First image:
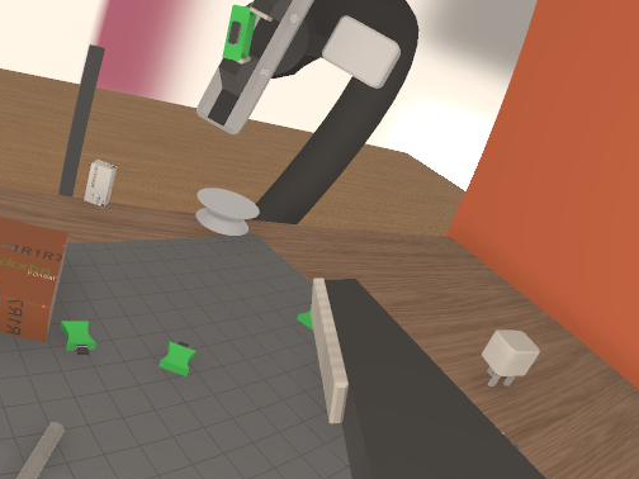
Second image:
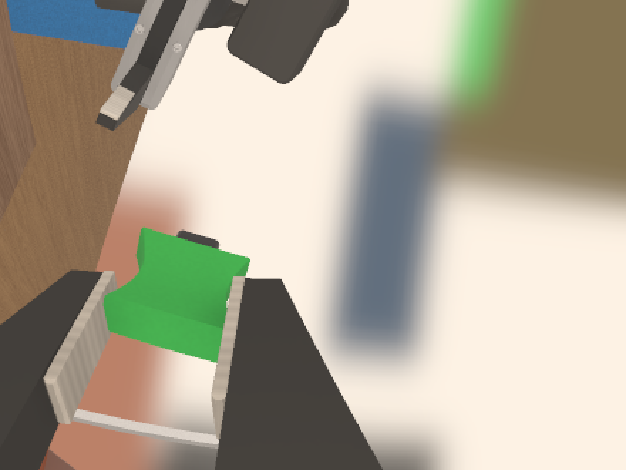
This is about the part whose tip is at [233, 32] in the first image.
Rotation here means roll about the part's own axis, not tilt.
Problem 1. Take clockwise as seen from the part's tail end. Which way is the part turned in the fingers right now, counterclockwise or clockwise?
Clockwise
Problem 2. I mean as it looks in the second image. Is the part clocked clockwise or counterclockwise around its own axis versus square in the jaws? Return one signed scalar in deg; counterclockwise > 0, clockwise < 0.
-17
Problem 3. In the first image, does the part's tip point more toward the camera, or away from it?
Toward
